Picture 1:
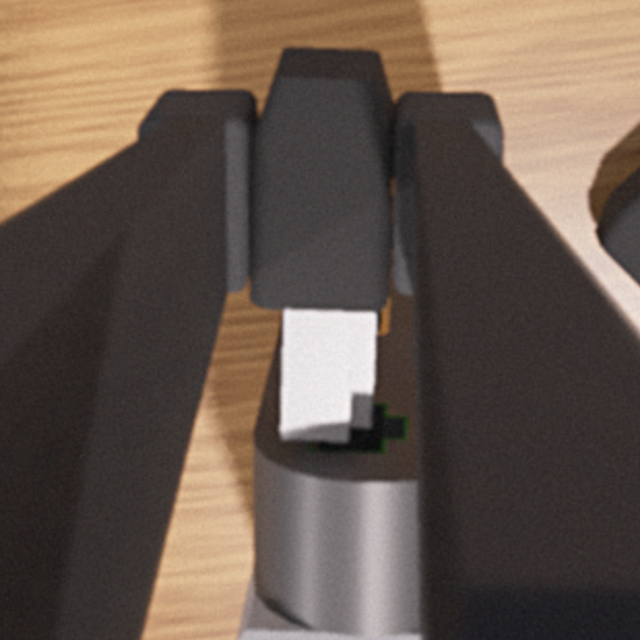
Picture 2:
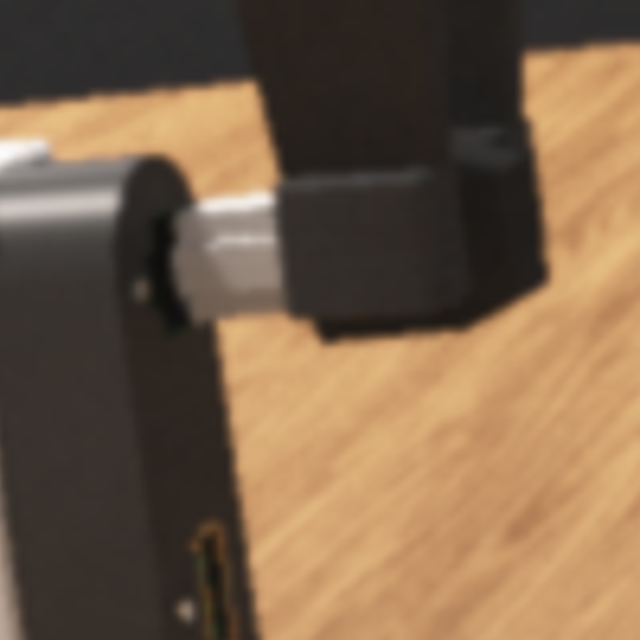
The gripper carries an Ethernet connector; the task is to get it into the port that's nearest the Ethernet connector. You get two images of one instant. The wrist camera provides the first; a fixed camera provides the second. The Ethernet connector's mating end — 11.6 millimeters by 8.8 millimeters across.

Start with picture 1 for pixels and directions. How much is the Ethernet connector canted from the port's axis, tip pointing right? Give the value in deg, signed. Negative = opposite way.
-1
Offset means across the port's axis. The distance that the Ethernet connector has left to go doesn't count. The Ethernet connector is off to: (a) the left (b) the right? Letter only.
a
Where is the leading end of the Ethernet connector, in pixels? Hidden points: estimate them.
[317, 416]
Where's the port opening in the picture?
[349, 426]
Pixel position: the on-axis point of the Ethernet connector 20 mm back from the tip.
[323, 233]
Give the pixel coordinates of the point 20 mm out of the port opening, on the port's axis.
[351, 242]
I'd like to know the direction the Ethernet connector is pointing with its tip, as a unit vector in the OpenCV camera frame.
[-0.04, 0.97, 0.25]
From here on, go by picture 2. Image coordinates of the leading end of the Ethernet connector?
[194, 262]
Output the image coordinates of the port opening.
[172, 273]
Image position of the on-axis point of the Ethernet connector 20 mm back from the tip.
[367, 244]
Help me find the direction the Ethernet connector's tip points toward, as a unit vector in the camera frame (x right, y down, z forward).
[-0.88, 0.13, 0.45]
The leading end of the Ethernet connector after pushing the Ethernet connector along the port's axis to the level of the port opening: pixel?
[183, 263]
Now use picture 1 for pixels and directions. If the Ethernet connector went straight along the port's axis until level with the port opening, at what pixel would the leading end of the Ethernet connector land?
[317, 427]
